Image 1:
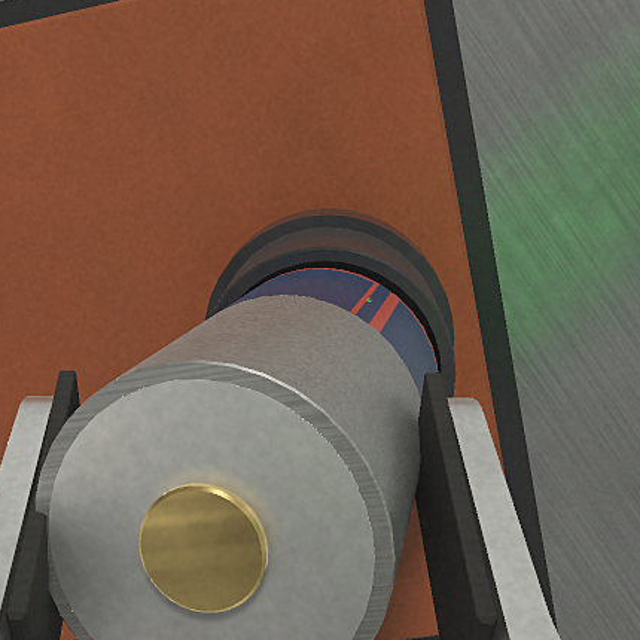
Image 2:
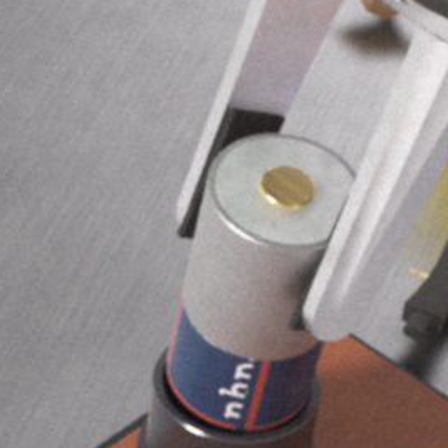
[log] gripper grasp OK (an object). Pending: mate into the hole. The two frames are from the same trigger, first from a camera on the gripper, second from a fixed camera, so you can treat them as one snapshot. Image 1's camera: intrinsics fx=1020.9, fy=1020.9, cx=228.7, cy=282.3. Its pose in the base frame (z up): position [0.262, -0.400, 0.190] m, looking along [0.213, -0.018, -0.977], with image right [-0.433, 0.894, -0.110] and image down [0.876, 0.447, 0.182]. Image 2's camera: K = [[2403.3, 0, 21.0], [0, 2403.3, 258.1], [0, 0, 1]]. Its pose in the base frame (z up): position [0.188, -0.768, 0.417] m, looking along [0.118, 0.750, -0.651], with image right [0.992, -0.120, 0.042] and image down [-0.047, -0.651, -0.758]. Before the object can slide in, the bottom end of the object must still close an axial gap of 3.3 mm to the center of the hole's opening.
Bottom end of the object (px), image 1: x=323, y=380
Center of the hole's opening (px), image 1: x=324, y=374
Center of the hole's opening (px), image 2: x=236, y=382
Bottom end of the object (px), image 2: x=238, y=372
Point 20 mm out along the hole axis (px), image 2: x=245, y=317
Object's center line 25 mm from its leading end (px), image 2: x=257, y=301
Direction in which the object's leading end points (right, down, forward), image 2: [-0.10, 0.65, 0.75]
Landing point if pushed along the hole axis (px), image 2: x=237, y=383
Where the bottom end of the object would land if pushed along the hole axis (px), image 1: x=323, y=374

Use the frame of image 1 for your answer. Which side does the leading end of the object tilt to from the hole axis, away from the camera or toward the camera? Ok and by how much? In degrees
Away, 1°

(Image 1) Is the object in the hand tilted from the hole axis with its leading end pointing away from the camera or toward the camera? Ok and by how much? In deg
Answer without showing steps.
Away, 1°

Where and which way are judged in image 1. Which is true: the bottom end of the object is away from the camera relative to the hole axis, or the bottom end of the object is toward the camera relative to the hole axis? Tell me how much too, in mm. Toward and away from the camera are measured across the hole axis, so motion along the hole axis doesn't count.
0 mm

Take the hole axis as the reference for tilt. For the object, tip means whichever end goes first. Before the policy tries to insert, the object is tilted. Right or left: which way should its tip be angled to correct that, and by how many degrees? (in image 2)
Right, 4 degrees

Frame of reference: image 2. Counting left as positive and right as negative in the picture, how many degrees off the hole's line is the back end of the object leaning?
-4°
